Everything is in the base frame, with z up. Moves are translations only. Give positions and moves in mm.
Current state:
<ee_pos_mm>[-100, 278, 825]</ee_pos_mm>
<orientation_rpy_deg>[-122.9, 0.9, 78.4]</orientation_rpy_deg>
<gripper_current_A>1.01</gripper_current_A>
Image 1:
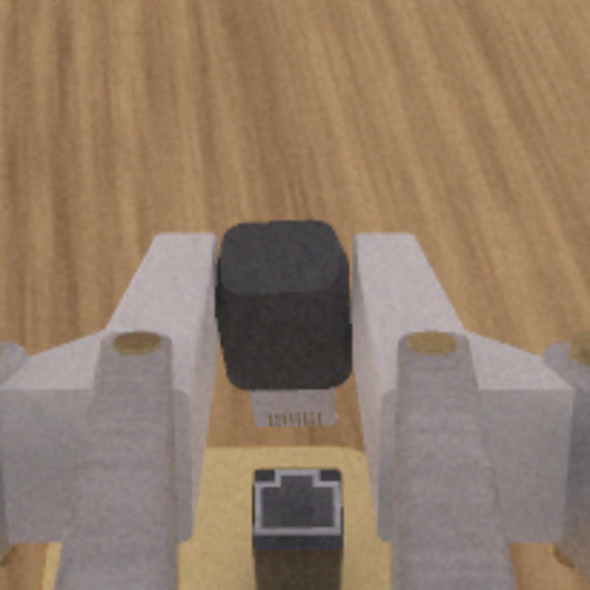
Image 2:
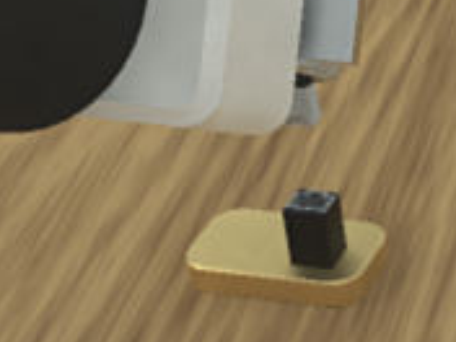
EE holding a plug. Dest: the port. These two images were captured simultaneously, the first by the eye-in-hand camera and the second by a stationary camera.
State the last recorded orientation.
[-122.9, 0.9, 78.4]
